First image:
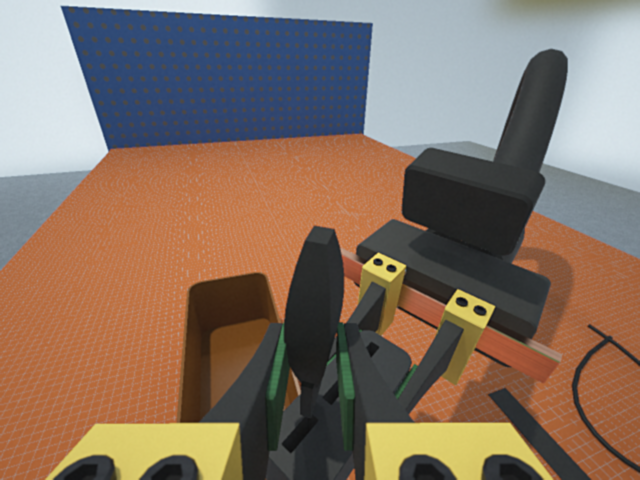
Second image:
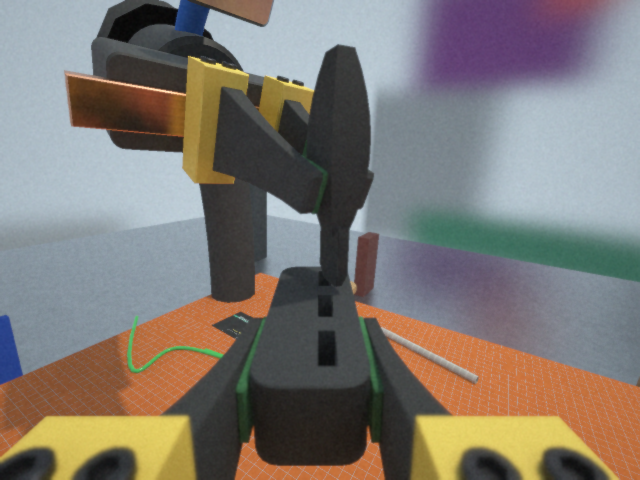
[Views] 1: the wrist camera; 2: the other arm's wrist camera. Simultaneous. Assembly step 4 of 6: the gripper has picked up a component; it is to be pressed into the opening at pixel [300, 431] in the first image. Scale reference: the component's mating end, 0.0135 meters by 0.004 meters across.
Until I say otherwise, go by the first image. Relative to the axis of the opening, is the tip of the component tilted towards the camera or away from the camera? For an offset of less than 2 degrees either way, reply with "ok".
ok
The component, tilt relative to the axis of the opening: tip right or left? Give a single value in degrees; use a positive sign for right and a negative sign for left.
1
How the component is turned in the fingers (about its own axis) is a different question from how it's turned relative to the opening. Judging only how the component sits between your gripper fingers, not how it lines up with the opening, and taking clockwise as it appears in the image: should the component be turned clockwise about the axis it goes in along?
No
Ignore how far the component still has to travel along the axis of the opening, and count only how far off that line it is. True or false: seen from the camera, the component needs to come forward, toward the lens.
True
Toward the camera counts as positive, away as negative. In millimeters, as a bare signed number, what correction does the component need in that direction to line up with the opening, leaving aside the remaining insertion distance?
7.9
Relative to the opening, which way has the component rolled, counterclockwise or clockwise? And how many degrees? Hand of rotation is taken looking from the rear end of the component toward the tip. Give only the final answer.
24 degrees counterclockwise
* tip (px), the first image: [310, 405]
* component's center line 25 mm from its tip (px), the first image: [313, 359]
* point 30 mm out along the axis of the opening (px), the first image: [303, 377]
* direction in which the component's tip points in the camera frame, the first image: [-0.05, 0.86, 0.51]
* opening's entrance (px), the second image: [324, 278]
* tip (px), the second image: [332, 281]
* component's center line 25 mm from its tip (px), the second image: [334, 209]
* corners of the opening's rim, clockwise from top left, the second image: [318, 271], [330, 271], [331, 286], [318, 286]
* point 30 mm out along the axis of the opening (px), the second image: [324, 197]
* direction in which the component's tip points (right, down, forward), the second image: [-0.02, 0.96, 0.28]
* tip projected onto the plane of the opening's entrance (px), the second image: [332, 287]
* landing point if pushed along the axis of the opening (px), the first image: [310, 408]
